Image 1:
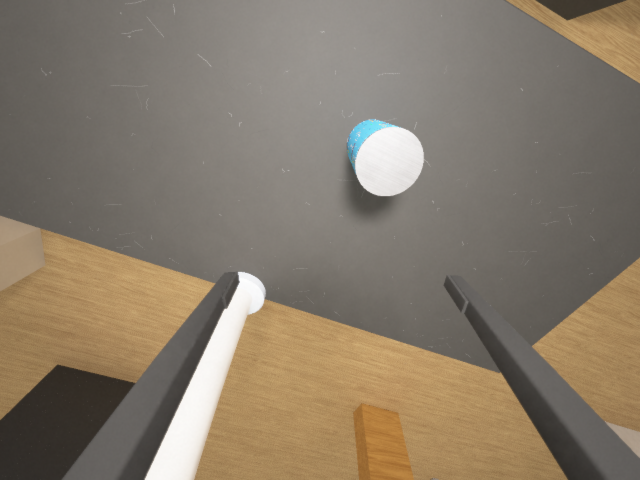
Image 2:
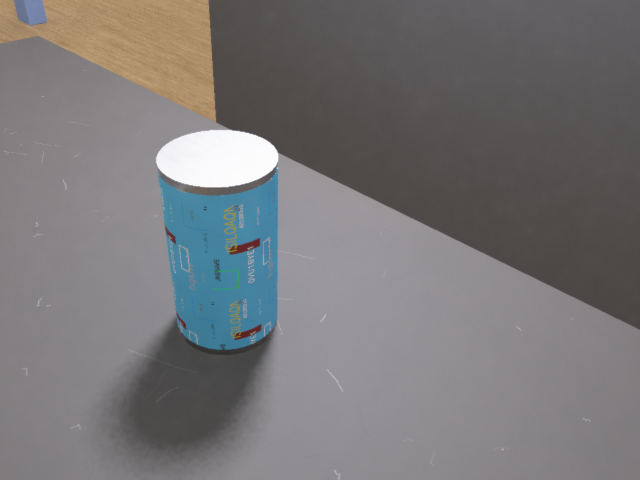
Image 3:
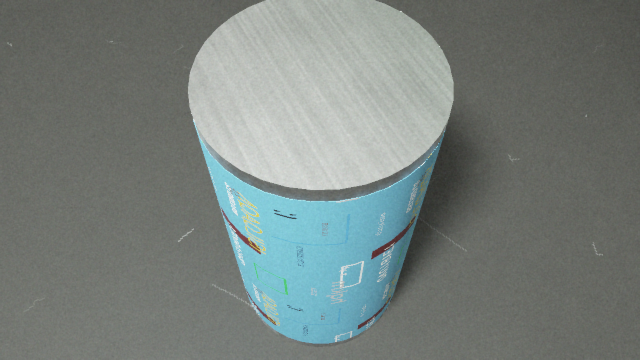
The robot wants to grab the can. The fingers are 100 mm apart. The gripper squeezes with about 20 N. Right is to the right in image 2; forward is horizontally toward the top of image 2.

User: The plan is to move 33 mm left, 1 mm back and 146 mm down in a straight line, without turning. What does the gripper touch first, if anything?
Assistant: Nothing
